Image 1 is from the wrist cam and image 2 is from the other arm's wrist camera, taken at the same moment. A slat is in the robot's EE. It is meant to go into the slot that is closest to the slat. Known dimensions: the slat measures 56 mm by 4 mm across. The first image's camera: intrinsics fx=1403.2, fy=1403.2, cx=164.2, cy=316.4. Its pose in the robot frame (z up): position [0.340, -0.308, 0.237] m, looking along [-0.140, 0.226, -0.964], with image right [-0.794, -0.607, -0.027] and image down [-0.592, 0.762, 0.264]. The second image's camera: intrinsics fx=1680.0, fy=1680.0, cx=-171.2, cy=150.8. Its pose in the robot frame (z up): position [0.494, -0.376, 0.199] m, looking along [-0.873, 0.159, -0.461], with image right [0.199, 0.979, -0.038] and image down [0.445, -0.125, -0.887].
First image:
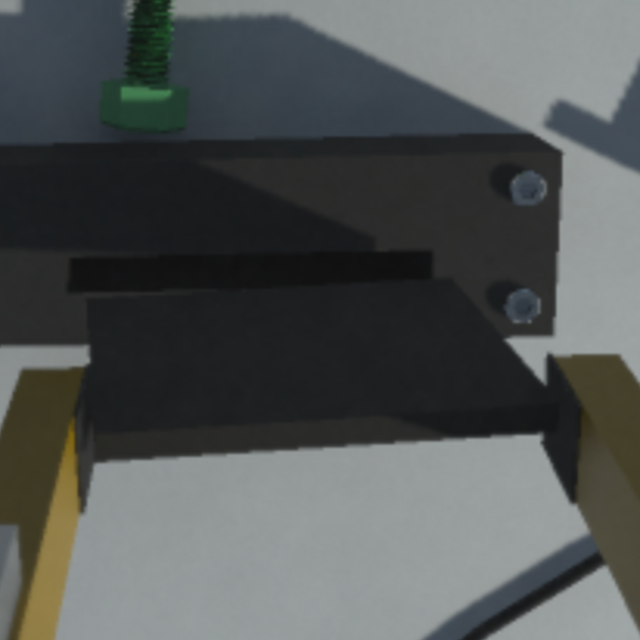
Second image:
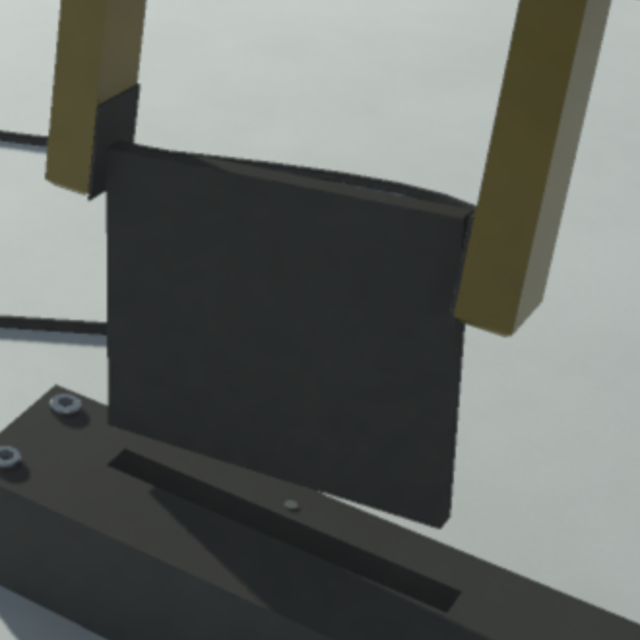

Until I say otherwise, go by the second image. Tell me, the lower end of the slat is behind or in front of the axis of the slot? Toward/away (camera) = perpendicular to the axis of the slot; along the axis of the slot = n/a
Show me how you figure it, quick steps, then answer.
The second image: leading end at [269, 469], slot at [274, 524]
The first image: leading end at [270, 300], slot at [249, 271]
Let g be the gap along the axis, d the offset away from the second image's camera, and s the offset to the right in the second image
s ≈ -1.7 mm
In the second image it looks 8.4 mm out along the axis: 0.78 g + 0.63 d = 8.4
In the first image it looks 4.7 mm out along the axis: 0.23 g + 0.93 d + 0.27 s = 4.7
Solving: g = 7.9 mm, d = 3.6 mm
So: Behind

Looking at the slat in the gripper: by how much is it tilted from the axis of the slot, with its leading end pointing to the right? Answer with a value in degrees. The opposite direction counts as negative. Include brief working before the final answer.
Leading end at [269, 469]
30 mm back along its center line: [274, 297]
If it were straight, that would be at [285, 309]
The difference has a component of 12.4 px to the left
At about 6.89 px/mm, that's 12.4 / 6.89 = 1.8 mm
Its tail end leans asin(1.8 / 30) = 3° that way, so its leading end points to the right
So: 3

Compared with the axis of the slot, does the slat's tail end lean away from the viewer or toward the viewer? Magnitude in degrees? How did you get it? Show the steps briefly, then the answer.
If it were straight, the slat would be seen about 53° from end-on
It's seen about 59° from end-on
Its tail end leans 59 - 53 = 6° away from the viewer, so its leading end points toward the viewer
So: 6 deg away
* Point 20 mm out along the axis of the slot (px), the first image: [253, 304]
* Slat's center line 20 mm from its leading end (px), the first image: [290, 345]
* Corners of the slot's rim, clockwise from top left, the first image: [65, 257], [433, 249], [433, 286], [67, 293]
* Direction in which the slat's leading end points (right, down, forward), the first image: [-0.07, -0.33, 0.94]
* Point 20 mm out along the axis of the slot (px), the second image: [285, 422]
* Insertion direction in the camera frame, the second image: [0.04, 0.89, 0.46]
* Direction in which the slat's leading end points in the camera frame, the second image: [0.07, 0.93, 0.35]
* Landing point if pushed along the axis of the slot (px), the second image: [264, 509]
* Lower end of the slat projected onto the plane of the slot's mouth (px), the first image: [267, 287]
